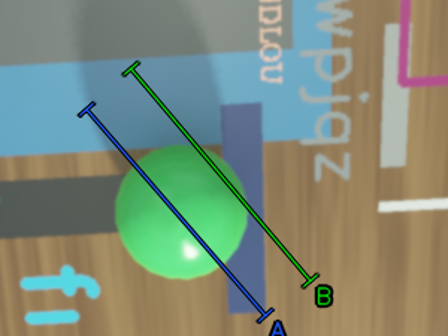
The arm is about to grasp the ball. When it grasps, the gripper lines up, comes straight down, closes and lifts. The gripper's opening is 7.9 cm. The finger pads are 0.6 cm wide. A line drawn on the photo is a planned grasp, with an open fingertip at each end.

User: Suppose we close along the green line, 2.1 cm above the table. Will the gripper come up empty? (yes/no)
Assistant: yes
